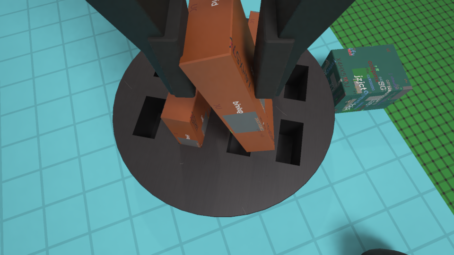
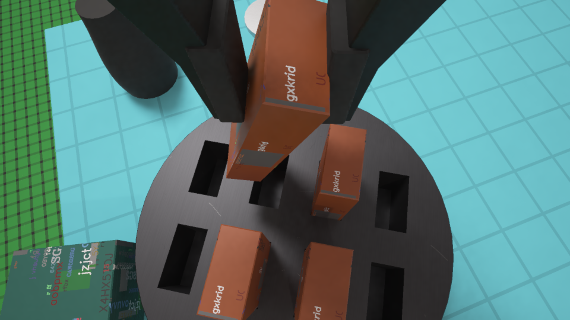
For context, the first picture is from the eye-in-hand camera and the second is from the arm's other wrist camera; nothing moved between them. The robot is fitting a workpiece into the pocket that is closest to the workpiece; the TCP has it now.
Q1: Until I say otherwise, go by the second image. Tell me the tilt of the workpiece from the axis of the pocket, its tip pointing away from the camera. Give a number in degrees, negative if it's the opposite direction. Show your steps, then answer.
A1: Tip at x=245, y=148
50 mm back along its center line: x=267, y=106
If it were straight, that would be at x=225, y=93
The difference has a component of 20.7 px nearer to the camera
At about 2.38 px/mm, that's 20.7 / 2.38 = 8.7 mm
Its back end leans asin(8.7 / 50) = 10° that way, so its tip points further from the camera
=> 10
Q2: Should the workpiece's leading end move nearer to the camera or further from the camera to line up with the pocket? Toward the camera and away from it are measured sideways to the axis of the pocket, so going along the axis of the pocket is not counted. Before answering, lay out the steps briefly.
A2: The second image: tip at x=245, y=148, pocket at x=269, y=178
The first image: tip at x=260, y=126, pocket at x=242, y=133
Let g be the gap along the axis, d the offset away from the second image's camera, and s the offset to the right in the second image
s ≈ -7.7 mm
In the second image it looks 18.2 mm out along the axis: 0.3 g + 0.95 d + 0.07 s = 18.2
In the first image it looks 5.8 mm out along the axis: 0.33 g - 0.85 d - 0.41 s = 5.8
Solving: g = 32.4 mm, d = 9.5 mm
=> nearer
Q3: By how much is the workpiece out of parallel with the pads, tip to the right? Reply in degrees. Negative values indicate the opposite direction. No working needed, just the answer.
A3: -18
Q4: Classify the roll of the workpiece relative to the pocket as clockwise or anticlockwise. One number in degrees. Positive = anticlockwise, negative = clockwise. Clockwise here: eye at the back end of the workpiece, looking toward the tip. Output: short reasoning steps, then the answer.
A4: Across its tip, its midline runs from x=229, y=146 to x=261, y=150
Matched to the pocket, that would run from x=230, y=143 to x=260, y=152
So it's rolled about 10° anticlockwise
=> 10
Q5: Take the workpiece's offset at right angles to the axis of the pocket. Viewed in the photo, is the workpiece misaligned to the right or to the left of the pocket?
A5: Left
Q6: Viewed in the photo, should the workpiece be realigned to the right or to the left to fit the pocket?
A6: Right
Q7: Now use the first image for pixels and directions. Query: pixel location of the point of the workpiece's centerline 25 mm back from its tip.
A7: x=250, y=107
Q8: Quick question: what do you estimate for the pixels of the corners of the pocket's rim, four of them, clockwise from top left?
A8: x=234, y=111, x=256, y=114, x=249, y=156, x=226, y=152
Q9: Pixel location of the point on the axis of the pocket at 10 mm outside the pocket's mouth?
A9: x=242, y=128
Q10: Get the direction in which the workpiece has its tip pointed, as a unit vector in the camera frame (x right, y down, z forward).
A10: [0.31, 0.41, 0.86]
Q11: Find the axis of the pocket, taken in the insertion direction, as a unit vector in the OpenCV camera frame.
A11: [0.00, 0.35, 0.94]
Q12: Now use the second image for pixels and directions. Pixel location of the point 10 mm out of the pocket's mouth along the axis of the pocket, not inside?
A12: x=268, y=173
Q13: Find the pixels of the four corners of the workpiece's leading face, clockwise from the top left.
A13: x=232, y=116, x=262, y=121, x=259, y=180, x=226, y=177
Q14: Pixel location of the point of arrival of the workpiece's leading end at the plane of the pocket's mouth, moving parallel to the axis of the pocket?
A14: x=253, y=168
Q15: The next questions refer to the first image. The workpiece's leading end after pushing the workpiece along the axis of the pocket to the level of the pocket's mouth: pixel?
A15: x=255, y=141
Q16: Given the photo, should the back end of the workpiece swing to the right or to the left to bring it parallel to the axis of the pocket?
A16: right
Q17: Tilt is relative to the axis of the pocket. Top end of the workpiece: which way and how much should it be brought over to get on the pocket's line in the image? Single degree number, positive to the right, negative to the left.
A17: 18°
